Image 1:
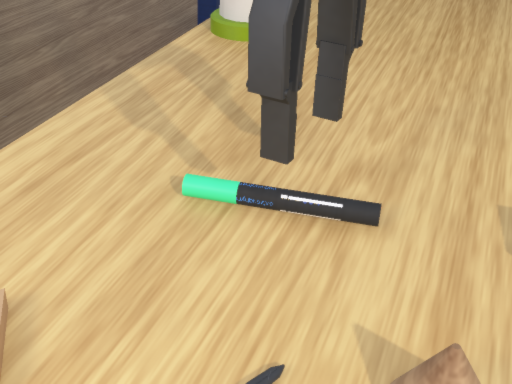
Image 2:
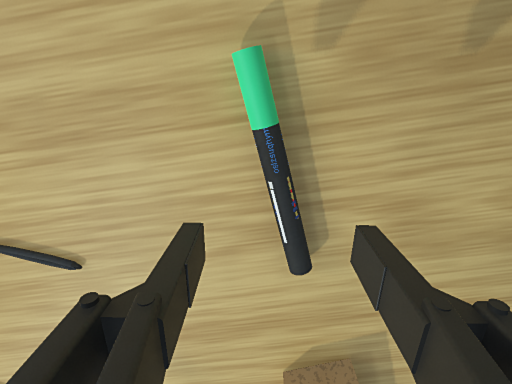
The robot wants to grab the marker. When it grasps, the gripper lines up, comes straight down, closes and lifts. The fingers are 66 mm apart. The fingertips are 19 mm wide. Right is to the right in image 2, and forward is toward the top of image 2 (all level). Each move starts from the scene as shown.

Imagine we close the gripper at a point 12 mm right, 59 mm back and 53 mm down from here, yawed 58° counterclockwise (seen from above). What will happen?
A finger catches its edge, and pushes it aside.

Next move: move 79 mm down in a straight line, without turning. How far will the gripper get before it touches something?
About 62 mm

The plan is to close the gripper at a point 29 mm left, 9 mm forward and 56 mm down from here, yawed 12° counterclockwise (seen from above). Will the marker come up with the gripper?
No.

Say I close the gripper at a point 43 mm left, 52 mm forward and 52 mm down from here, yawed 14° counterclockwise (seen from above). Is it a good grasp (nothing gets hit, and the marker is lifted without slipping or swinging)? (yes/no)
no

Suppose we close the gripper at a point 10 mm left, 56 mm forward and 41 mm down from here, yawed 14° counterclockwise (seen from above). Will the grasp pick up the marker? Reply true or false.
false
